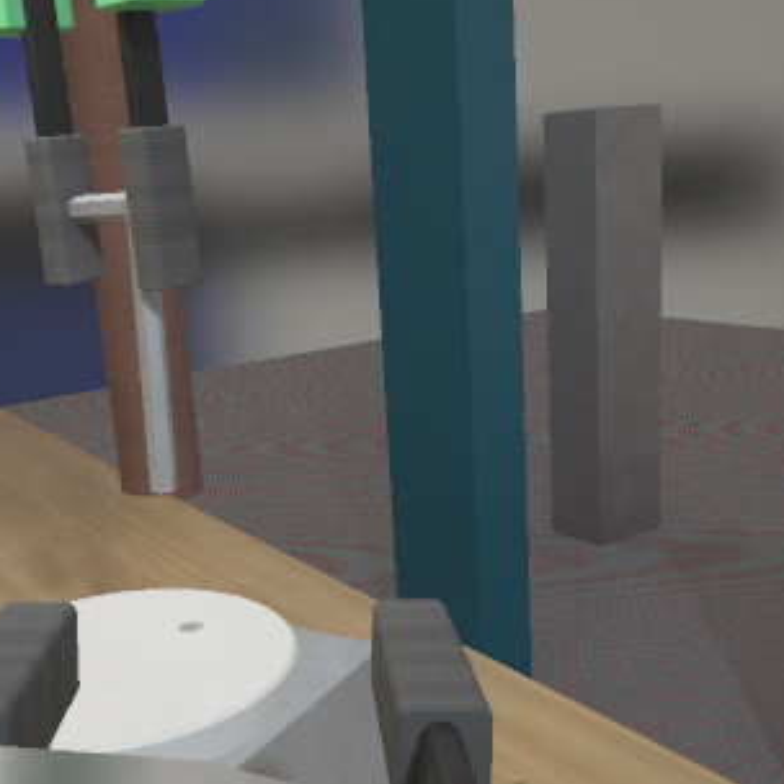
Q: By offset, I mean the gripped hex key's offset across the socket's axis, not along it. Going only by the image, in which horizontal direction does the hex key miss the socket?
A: Leftward
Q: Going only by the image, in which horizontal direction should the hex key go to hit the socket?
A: Rightward
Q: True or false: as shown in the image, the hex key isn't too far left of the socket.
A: False
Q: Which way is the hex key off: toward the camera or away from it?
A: Toward the camera, 6 mm.
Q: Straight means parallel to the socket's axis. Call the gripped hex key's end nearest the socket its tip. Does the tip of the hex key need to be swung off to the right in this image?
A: Yes.
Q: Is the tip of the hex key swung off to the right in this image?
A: No.
